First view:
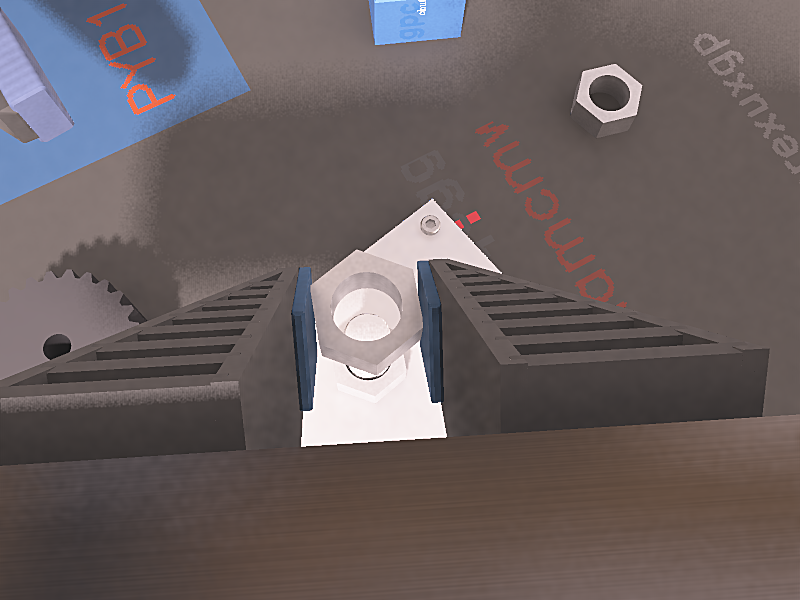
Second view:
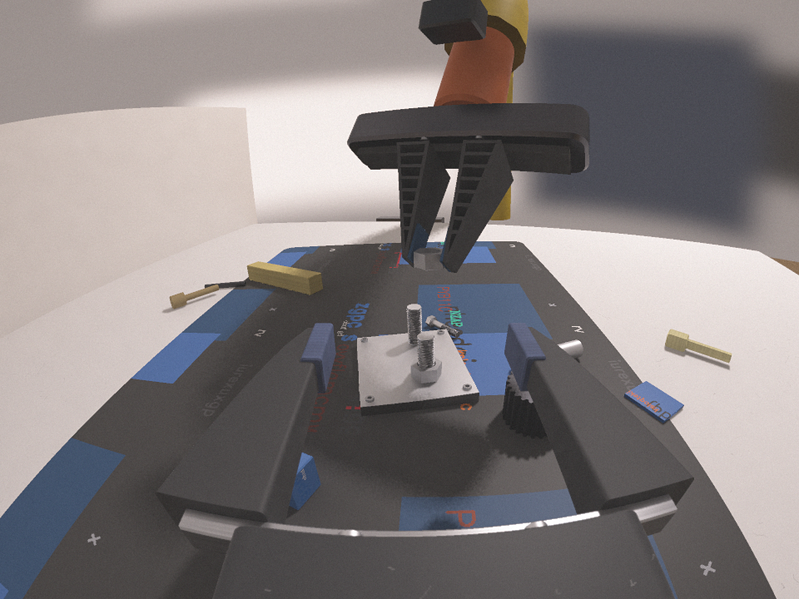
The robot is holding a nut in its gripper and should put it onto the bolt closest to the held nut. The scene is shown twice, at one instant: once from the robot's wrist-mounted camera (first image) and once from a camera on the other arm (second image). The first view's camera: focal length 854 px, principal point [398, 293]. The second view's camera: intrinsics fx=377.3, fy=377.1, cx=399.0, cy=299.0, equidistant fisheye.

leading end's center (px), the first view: [367, 320]
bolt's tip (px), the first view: [367, 334]
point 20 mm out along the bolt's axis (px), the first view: [365, 305]
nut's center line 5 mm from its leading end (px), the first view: [366, 312]
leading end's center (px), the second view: [430, 266]
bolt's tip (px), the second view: [425, 335]
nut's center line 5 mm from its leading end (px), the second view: [430, 257]
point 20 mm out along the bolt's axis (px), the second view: [425, 303]
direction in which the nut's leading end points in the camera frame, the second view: [0.04, 0.93, 0.35]
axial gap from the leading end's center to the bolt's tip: 38.2 mm
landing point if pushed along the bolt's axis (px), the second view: [431, 329]
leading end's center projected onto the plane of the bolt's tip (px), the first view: [369, 374]

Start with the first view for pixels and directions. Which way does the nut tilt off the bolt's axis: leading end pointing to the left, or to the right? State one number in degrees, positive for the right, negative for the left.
0

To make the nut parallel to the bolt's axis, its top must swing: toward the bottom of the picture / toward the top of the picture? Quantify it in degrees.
2 degrees up

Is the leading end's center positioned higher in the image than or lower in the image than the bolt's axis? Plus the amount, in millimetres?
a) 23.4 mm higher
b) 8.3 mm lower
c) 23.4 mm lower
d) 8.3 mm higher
b

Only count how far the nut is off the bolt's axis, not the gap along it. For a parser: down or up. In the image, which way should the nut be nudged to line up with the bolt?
up

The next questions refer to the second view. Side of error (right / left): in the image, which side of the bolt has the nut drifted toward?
Right

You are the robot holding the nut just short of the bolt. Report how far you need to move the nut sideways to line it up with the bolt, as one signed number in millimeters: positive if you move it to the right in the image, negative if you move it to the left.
-3.6 mm
